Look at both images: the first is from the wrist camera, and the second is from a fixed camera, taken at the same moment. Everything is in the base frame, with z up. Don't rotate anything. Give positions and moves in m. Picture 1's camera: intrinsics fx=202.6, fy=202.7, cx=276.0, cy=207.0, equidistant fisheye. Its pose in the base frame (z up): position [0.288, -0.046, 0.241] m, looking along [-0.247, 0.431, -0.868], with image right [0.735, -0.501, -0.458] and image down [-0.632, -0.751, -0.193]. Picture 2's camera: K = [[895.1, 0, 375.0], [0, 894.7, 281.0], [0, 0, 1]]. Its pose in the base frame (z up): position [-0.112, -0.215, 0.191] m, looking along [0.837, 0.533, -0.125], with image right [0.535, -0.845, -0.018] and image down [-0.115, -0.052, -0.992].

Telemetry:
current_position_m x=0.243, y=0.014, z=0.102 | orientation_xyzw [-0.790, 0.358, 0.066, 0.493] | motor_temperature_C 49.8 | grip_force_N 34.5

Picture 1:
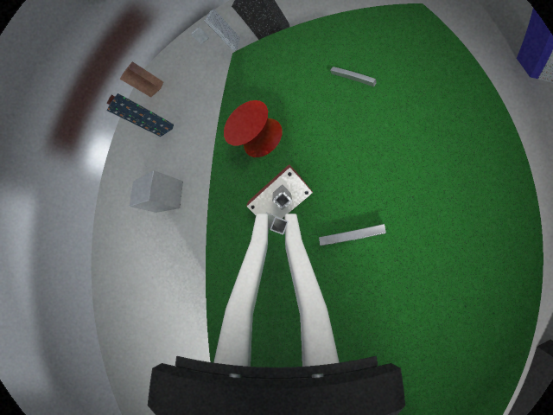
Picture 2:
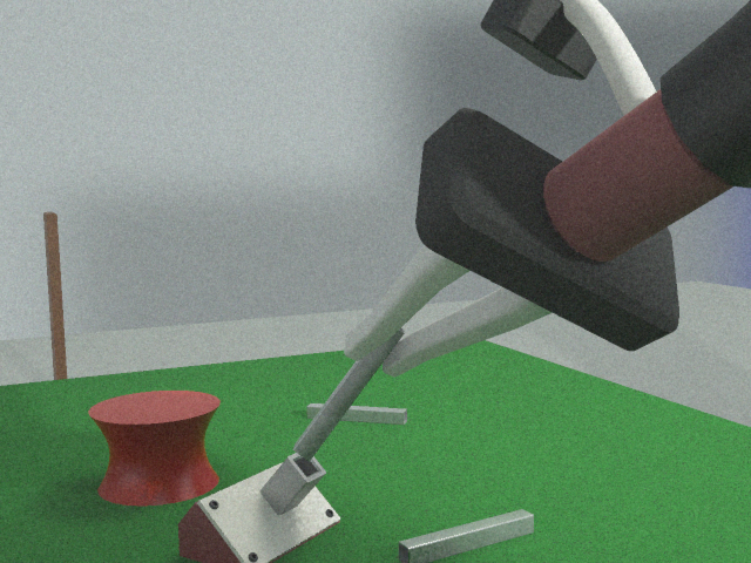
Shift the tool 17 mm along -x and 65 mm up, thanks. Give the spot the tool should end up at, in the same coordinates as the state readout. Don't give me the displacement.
x=0.226, y=0.014, z=0.167
